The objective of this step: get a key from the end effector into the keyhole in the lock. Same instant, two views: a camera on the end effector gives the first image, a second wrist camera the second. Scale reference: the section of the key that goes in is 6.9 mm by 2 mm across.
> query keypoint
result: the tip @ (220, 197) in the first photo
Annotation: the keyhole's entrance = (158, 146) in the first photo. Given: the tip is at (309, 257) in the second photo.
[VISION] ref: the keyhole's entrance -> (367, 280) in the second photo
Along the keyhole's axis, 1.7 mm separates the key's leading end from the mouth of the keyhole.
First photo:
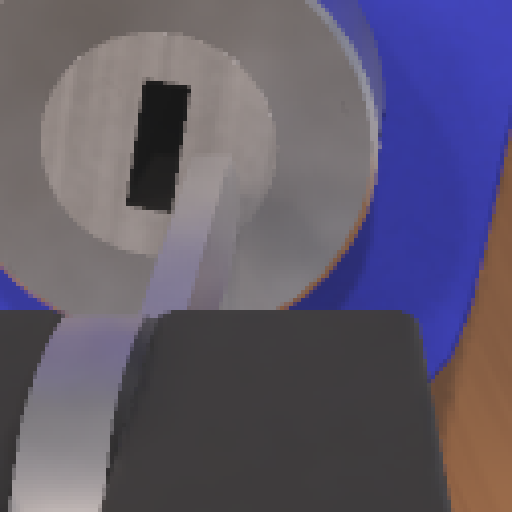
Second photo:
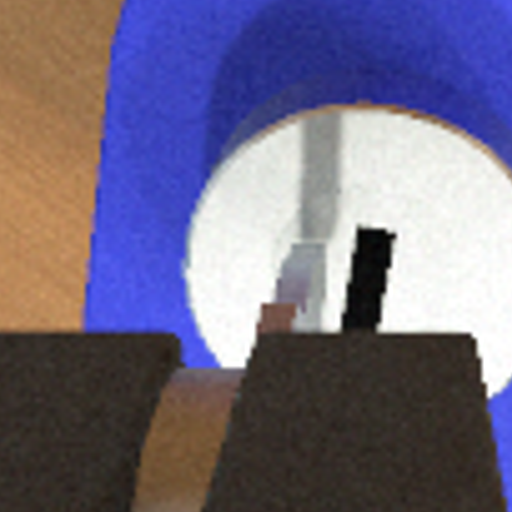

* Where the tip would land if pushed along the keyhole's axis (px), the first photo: (223, 185)

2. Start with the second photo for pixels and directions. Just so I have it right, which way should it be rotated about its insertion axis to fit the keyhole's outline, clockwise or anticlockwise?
Clockwise

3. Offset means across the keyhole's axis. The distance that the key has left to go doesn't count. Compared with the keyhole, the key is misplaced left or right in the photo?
Left

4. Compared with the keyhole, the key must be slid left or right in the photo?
Right
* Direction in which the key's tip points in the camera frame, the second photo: [0.00, -0.42, 0.91]
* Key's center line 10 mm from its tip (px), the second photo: (292, 321)
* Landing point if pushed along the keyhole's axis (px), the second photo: (312, 247)
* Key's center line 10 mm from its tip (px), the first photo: (199, 270)

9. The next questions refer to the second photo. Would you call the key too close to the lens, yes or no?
Yes

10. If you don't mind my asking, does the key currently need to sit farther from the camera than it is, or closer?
farther
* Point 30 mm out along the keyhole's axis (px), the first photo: (64, 394)
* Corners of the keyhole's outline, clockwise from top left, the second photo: (357, 224), (397, 231), (378, 335), (339, 328)

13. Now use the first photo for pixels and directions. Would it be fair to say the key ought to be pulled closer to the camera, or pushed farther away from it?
pulled

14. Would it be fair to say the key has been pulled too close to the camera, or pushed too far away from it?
pushed
